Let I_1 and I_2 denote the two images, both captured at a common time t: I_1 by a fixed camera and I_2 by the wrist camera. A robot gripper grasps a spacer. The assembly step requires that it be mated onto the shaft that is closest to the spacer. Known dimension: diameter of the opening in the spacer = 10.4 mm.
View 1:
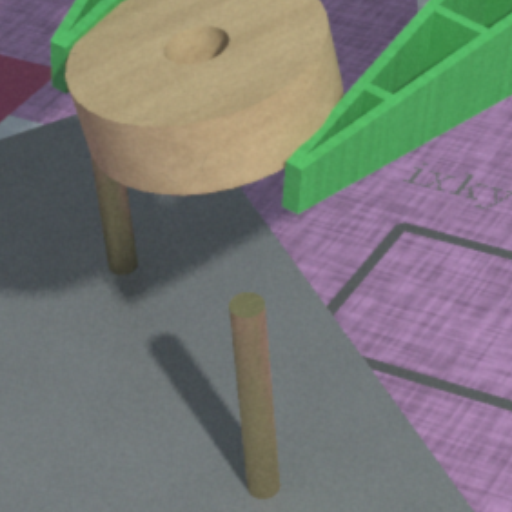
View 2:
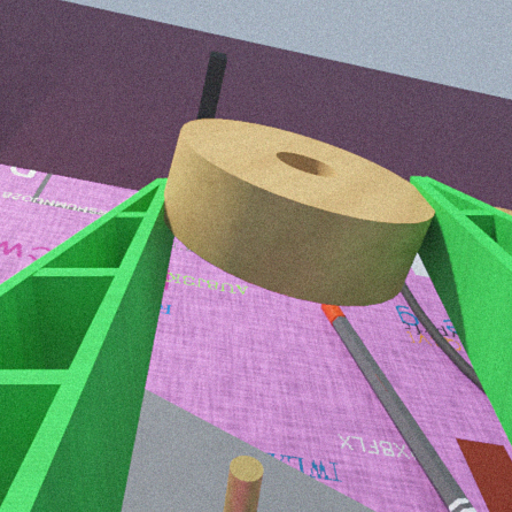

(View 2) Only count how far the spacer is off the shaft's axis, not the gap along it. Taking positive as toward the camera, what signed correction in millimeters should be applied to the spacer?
+3.1 mm
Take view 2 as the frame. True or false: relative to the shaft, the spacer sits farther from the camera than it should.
True
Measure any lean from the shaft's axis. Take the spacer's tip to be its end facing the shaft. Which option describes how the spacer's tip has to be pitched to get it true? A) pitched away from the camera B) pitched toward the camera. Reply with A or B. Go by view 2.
A
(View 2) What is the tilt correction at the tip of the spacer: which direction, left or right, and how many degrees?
Right, 10°
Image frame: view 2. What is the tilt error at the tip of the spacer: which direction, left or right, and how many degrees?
Left, 10°
